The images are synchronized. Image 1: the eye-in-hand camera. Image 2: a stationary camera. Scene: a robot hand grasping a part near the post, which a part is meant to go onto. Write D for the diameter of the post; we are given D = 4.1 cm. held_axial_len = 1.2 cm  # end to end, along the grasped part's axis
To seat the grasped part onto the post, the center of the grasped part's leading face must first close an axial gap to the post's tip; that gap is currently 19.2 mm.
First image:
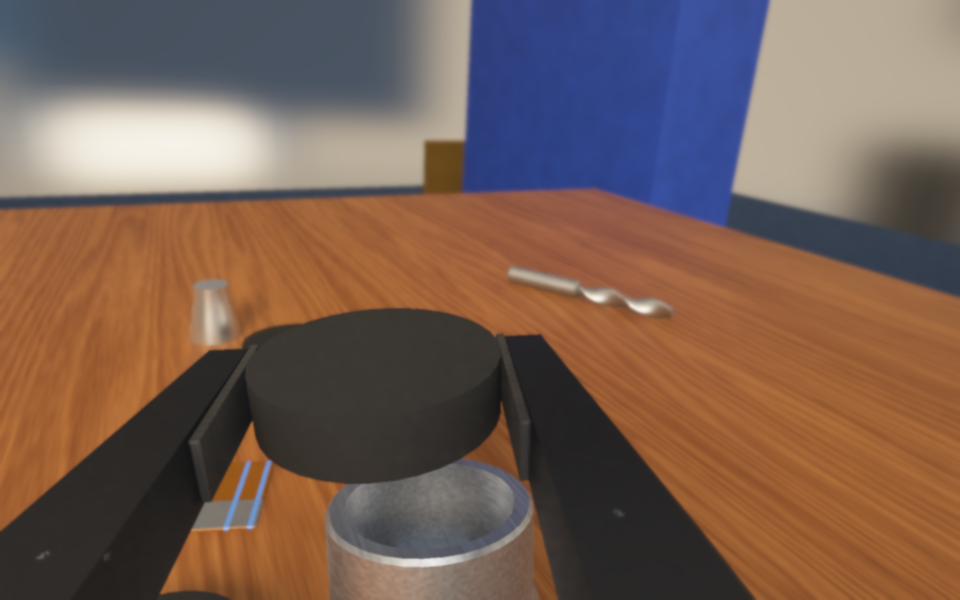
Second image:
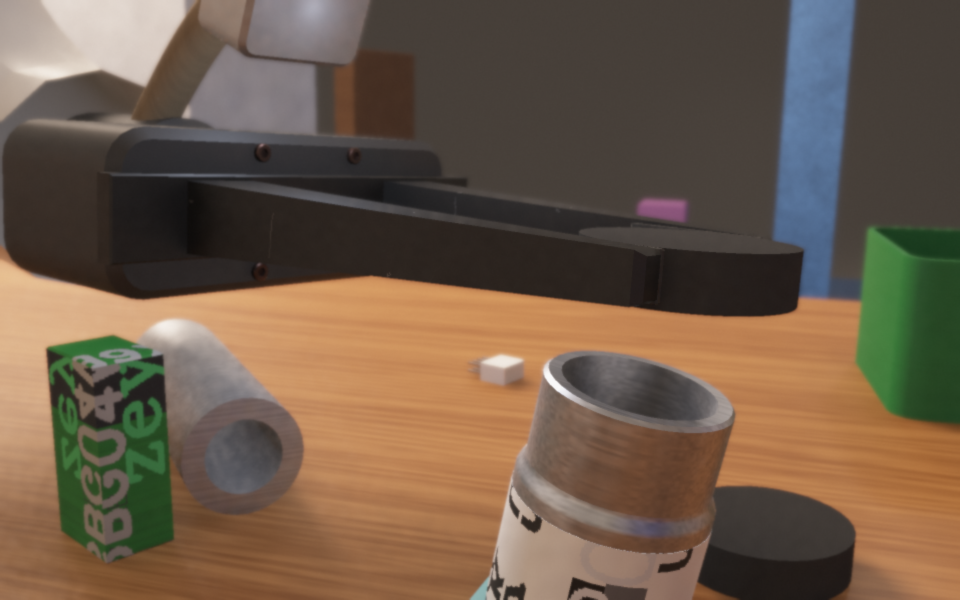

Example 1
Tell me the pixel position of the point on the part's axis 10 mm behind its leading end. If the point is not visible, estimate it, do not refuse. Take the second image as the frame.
(688, 249)
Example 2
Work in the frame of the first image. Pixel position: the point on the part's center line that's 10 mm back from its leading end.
(377, 362)
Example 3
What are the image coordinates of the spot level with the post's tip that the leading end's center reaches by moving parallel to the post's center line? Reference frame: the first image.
(385, 501)
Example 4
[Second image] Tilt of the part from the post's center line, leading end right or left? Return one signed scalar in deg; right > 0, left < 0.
+9
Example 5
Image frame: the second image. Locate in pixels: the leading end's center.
(683, 296)
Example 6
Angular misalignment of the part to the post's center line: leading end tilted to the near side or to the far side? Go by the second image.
near side
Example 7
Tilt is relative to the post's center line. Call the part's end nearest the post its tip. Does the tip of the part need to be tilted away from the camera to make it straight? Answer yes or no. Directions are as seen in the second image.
yes
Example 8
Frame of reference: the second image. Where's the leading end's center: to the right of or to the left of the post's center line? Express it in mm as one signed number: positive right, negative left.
+4.2
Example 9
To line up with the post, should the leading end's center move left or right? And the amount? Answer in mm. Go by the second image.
left, 4.2 mm
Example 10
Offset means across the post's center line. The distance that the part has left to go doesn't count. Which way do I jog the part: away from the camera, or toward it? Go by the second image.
toward
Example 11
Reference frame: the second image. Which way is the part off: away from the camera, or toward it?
away
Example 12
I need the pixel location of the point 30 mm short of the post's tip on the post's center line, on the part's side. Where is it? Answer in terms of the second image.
(674, 249)
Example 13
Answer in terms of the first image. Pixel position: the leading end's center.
(381, 409)
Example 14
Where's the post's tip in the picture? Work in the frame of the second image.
(639, 385)
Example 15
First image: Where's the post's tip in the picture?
(430, 500)
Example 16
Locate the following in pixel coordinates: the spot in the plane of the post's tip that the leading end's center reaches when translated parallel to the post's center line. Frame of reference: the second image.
(662, 379)
